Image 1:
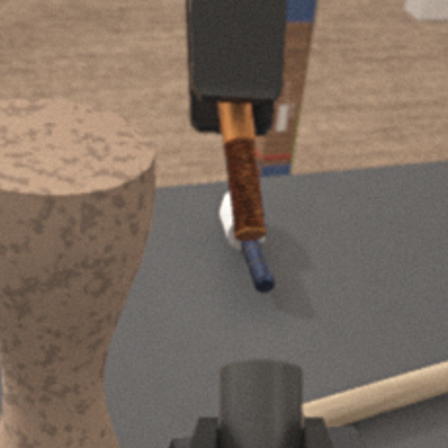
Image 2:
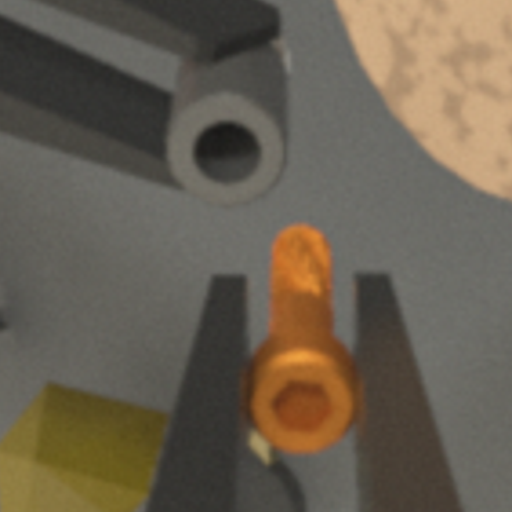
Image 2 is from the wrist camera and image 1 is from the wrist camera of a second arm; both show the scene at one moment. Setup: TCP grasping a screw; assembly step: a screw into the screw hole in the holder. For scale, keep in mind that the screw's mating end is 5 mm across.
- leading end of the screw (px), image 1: (250, 236)
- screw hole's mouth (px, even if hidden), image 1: (261, 368)
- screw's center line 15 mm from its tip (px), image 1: (238, 138)
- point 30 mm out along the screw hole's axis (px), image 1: (261, 158)
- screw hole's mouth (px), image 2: (226, 152)
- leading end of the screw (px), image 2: (301, 251)
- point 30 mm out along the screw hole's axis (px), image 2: (213, 313)
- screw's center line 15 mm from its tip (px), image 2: (301, 324)
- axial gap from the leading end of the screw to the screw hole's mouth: 21.3 mm
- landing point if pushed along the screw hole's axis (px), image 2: (300, 144)
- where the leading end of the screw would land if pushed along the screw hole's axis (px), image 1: (250, 378)

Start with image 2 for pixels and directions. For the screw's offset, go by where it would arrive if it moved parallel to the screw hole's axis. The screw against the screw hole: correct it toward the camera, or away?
away

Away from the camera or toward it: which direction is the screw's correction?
Away from the camera.

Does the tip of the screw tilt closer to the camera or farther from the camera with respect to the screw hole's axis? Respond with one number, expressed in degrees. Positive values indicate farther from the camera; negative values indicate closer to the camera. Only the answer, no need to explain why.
6.7

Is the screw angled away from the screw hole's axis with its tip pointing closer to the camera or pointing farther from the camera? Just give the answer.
farther

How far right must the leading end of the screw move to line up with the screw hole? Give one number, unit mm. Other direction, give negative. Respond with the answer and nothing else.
-6.9

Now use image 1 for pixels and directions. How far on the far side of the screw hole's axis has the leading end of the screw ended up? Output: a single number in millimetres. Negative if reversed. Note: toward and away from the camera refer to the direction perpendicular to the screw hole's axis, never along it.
6.9

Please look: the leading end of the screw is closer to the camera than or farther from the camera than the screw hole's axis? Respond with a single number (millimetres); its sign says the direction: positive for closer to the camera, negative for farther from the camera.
-6.9
